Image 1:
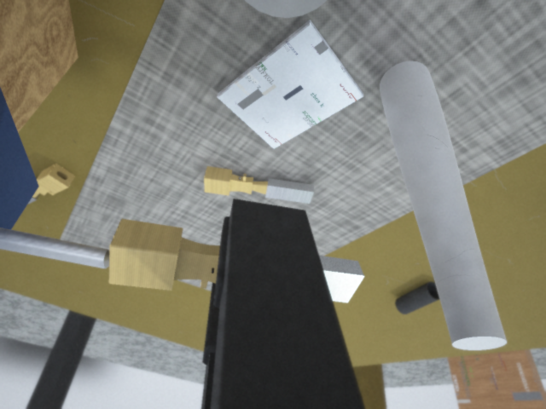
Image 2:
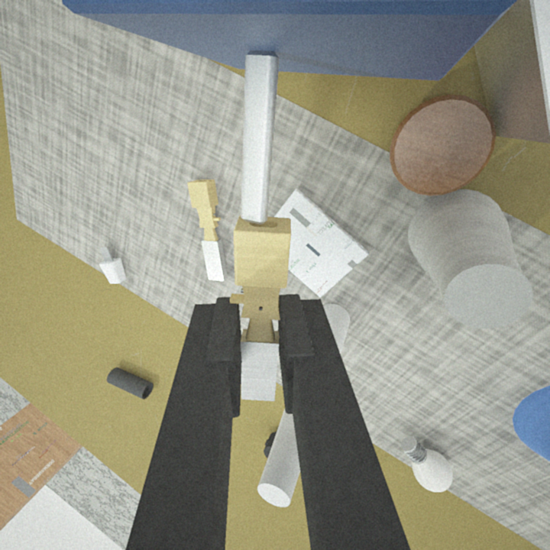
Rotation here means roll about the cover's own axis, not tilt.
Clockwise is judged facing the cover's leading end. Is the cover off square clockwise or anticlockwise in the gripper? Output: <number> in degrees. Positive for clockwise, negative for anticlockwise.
+6
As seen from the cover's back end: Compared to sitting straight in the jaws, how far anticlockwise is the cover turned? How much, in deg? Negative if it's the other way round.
+6
